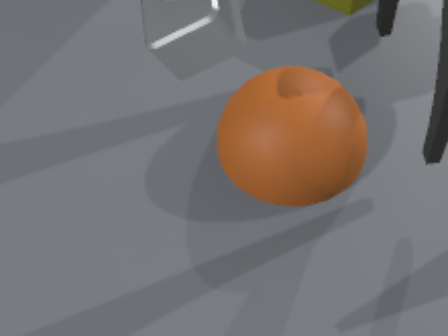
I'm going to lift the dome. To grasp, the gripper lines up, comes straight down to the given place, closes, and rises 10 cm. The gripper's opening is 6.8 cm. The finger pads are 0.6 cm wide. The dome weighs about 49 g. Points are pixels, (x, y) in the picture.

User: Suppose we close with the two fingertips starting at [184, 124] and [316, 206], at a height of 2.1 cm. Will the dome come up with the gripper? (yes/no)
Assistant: no
